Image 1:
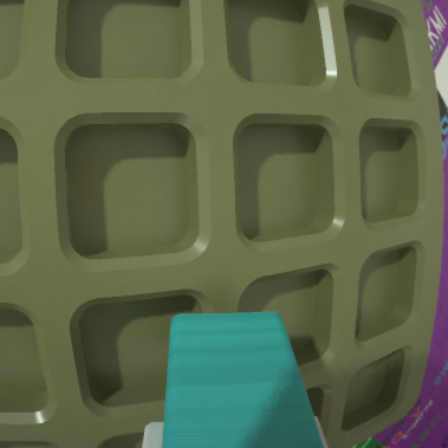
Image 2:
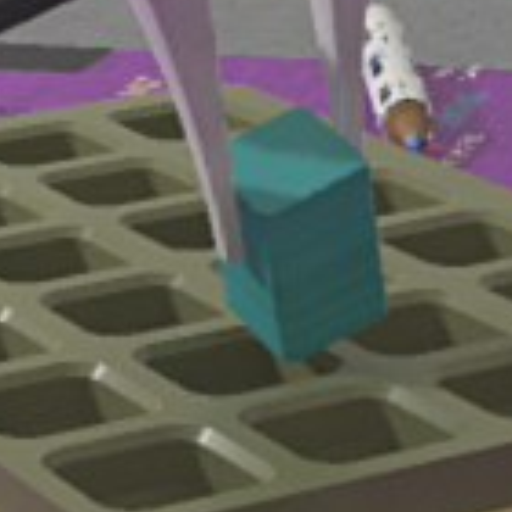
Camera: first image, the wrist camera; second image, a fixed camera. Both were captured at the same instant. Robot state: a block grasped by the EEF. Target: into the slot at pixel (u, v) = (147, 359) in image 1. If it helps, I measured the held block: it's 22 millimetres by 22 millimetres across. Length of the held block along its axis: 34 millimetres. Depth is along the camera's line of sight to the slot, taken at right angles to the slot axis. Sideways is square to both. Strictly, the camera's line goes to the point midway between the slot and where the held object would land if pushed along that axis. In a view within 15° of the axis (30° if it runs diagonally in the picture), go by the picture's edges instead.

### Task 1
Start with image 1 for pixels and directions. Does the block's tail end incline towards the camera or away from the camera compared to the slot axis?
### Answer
Away
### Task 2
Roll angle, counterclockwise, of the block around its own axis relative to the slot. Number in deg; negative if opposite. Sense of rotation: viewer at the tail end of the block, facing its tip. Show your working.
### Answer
Across its tip, its midline runs from (173, 351) to (273, 348)
Matched to the slot, that would run from (173, 351) to (273, 348)
So it's rolled about 0°
Final answer: 0
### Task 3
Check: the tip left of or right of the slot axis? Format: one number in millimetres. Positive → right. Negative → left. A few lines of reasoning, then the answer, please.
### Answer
Tip at (224, 351), slot at (147, 359)
Gap along the axis ≈ 5.9 mm
Pushed straight in, it lands at (214, 339)
Its miss has a component of 67.4 px right
Scale that way ≈ 4.52 px/mm
Offset = 67.4 / 4.52 = 14.9 mm
Final answer: 14.9
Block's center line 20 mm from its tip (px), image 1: (233, 428)
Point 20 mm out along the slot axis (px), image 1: (170, 412)
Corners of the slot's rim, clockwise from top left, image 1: (76, 308), (205, 294), (208, 395), (93, 414)
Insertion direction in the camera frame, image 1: [-0.29, 0.03, 0.96]
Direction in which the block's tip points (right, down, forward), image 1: [0.00, -0.27, 0.96]
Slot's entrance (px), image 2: (238, 358)
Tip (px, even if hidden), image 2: (306, 308)
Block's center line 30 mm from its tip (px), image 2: (286, 178)
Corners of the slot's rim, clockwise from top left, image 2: (133, 351), (264, 324), (345, 366), (209, 396)
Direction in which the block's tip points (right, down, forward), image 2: [0.18, 0.76, 0.63]
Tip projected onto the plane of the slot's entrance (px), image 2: (307, 339)
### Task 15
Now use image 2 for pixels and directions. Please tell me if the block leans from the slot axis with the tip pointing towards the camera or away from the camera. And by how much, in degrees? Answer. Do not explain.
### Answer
Away, 23°
